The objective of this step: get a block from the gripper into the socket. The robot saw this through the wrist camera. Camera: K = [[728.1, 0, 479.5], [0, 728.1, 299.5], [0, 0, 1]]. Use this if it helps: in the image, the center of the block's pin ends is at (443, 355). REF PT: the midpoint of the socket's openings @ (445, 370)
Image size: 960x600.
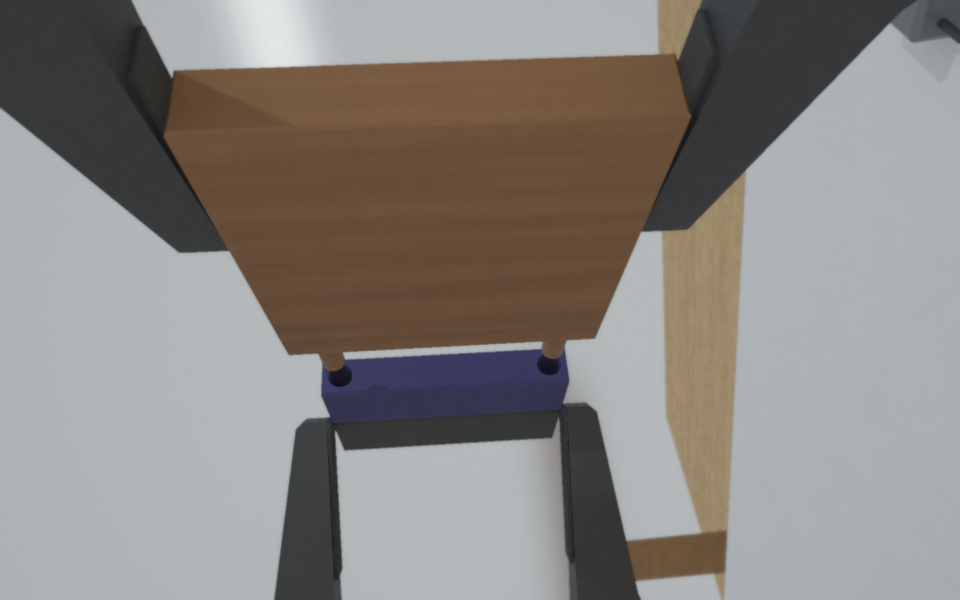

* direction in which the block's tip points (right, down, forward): [-0.03, 0.44, 0.90]
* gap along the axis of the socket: 7.1 mm
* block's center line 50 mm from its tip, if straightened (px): (435, 193)
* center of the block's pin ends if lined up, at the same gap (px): (444, 354)
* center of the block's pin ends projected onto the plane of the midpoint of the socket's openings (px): (444, 371)
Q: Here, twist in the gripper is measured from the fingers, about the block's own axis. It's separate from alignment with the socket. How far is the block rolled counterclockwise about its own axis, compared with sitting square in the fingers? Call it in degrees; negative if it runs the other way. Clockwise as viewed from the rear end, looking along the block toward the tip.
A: 0
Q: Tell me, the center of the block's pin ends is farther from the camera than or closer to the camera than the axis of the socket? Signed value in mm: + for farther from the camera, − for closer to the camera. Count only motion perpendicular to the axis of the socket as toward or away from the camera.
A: -0.3
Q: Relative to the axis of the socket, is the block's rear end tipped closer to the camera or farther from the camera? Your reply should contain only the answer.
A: closer
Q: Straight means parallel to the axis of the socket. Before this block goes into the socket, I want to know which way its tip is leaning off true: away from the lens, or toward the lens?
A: Away from the lens
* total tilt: 5°
